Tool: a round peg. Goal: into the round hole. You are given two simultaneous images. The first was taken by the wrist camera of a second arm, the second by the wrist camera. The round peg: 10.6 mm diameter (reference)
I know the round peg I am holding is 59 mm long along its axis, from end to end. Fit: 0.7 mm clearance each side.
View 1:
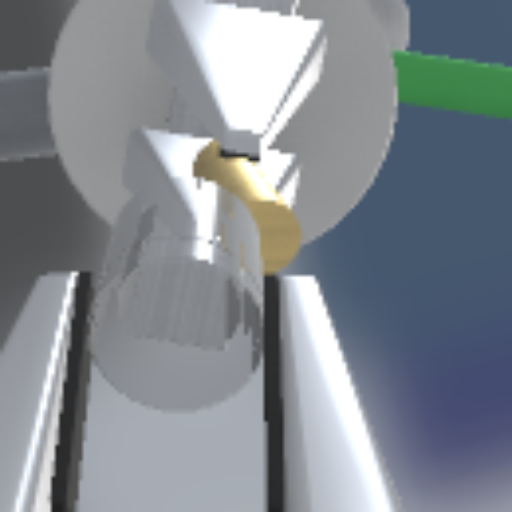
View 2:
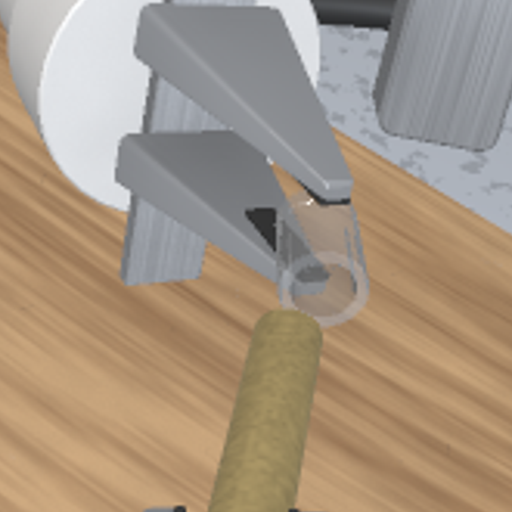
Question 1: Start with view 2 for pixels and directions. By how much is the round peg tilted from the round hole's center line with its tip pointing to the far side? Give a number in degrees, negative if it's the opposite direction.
-3
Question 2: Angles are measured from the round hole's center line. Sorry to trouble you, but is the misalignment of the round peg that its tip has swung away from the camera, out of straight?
No
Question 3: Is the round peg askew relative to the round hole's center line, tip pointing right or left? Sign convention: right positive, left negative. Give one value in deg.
10
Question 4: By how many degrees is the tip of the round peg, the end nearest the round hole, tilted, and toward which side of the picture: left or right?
10° to the right
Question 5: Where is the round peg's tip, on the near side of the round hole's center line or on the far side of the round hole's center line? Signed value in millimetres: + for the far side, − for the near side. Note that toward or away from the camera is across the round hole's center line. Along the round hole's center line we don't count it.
-11
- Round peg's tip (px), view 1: (261, 237)
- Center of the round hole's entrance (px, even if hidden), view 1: (185, 246)
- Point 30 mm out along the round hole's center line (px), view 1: (194, 166)
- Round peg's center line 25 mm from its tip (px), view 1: (241, 203)
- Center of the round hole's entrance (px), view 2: (323, 290)
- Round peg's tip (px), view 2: (288, 335)
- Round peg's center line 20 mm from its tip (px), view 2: (268, 430)
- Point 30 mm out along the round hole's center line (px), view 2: (335, 398)
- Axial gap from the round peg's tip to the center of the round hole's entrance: 27 mm
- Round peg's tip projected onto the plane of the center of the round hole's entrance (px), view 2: (283, 240)
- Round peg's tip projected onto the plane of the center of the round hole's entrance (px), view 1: (266, 321)
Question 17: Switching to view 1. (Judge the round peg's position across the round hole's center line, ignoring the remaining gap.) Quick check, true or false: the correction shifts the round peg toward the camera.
True
